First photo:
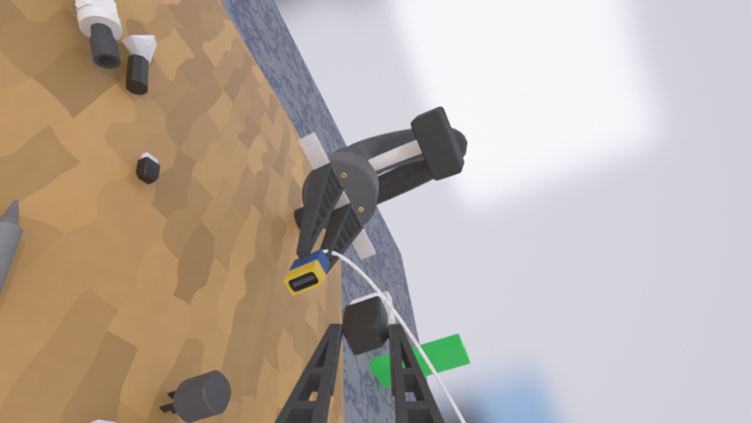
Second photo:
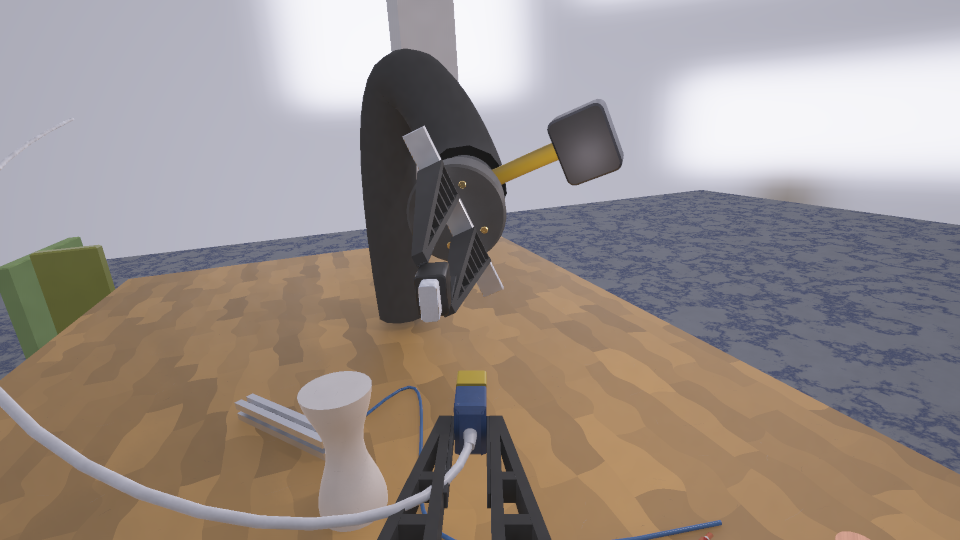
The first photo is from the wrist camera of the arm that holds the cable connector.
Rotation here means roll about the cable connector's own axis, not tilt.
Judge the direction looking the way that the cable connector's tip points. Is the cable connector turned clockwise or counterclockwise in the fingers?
counterclockwise
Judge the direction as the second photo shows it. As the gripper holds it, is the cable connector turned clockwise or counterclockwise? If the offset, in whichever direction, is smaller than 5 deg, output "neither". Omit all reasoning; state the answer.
clockwise
